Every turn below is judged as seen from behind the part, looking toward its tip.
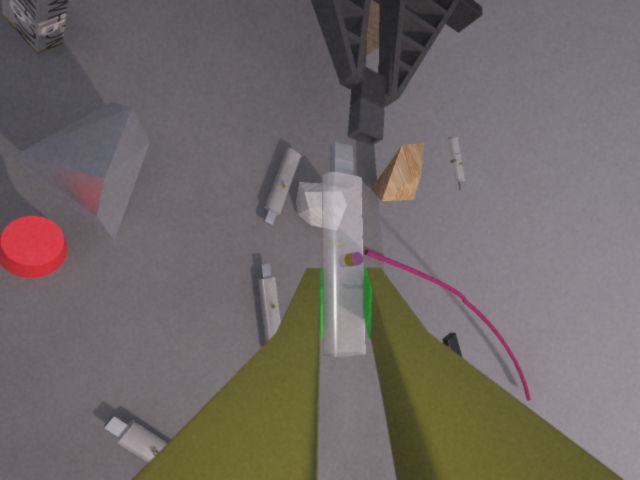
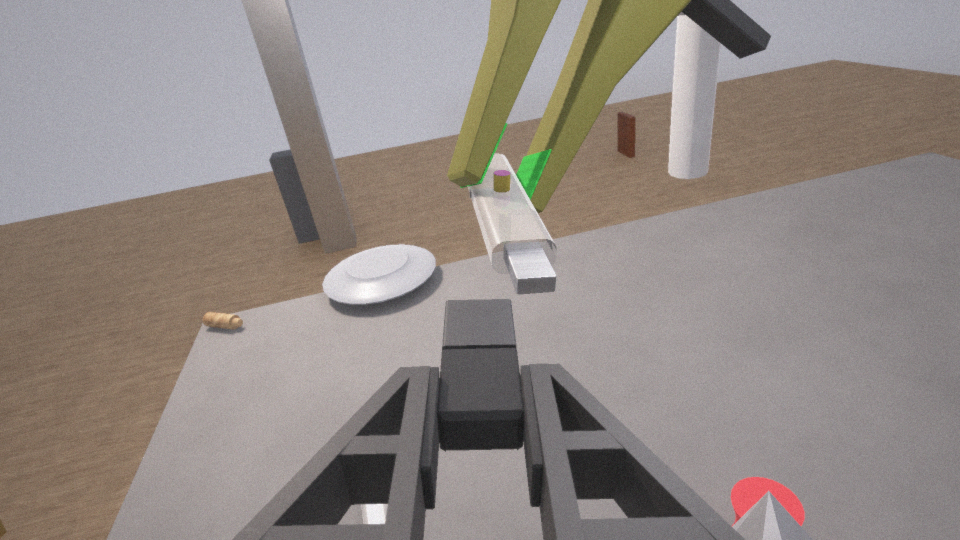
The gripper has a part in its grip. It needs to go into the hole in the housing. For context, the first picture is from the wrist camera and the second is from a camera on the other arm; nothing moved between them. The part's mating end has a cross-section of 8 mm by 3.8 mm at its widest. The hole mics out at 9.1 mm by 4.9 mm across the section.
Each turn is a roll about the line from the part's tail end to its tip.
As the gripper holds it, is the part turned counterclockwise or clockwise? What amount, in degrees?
31° clockwise
